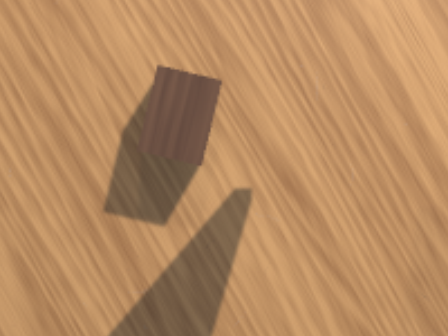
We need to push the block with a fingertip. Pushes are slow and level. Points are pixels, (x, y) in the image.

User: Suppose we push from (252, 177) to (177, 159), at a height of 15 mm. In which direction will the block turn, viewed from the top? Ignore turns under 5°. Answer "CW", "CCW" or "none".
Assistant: CW
